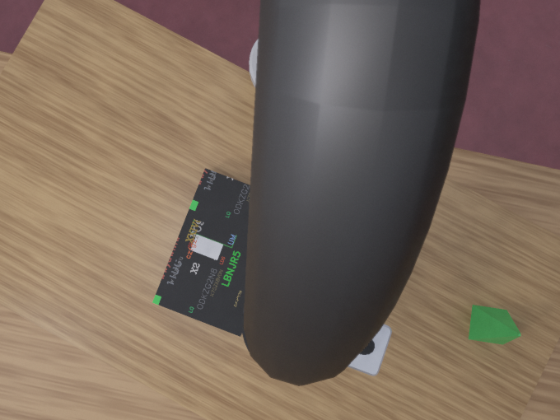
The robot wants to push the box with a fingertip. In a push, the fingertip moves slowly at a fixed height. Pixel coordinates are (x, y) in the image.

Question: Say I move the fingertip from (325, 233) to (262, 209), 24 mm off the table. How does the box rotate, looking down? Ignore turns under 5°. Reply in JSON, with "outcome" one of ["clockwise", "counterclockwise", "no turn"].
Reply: {"outcome": "counterclockwise"}
